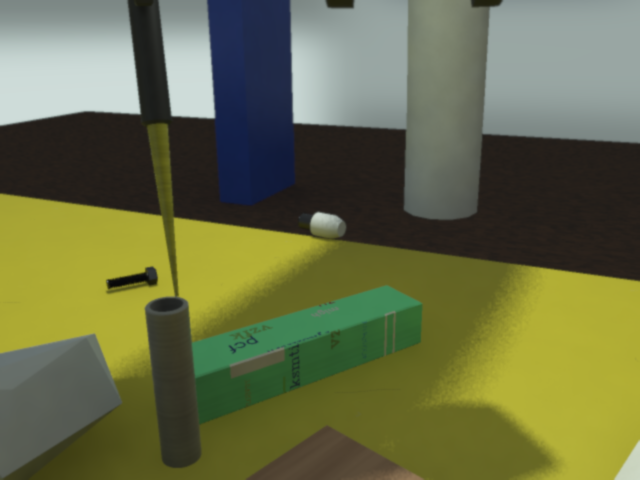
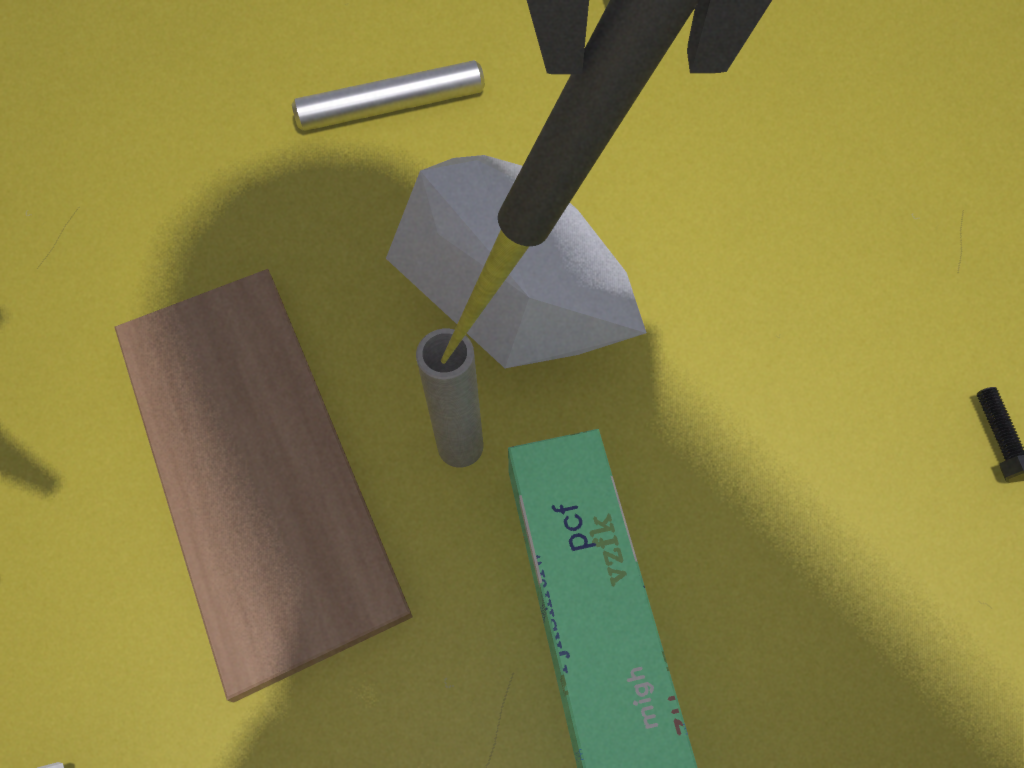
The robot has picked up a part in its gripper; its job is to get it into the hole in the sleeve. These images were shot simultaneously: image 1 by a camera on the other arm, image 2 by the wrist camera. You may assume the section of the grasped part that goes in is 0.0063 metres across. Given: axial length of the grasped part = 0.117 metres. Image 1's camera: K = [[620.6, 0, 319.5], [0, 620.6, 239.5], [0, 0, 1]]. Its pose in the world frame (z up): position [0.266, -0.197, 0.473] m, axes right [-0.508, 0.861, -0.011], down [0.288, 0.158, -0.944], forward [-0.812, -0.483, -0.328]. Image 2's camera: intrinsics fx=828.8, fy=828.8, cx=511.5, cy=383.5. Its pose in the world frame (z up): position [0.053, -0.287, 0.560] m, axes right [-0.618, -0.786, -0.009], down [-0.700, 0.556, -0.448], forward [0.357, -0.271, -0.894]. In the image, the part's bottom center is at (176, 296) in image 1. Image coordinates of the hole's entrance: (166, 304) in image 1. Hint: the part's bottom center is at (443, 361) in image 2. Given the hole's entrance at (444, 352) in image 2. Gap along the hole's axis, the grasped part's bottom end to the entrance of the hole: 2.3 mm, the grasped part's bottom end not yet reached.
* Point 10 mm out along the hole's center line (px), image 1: (163, 275)
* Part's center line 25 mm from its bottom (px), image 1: (167, 218)
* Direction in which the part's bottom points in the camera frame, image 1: [0.11, 0.99, 0.01]
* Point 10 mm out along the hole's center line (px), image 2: (441, 331)
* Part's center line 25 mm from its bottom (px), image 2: (474, 308)
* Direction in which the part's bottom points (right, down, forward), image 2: [-0.32, 0.41, 0.86]
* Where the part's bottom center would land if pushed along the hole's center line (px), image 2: (444, 365)
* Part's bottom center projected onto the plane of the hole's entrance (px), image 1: (177, 302)
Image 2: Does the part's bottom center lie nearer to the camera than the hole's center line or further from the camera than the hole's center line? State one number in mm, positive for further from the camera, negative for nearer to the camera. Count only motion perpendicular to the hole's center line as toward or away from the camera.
-3.4
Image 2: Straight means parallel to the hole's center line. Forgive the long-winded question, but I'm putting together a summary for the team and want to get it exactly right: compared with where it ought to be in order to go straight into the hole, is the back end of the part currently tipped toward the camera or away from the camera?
Toward
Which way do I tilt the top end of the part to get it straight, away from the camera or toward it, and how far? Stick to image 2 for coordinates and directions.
Away from the camera, 4.9 degrees
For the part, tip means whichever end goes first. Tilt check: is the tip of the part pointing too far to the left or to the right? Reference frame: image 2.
left
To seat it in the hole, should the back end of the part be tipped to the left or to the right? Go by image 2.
left
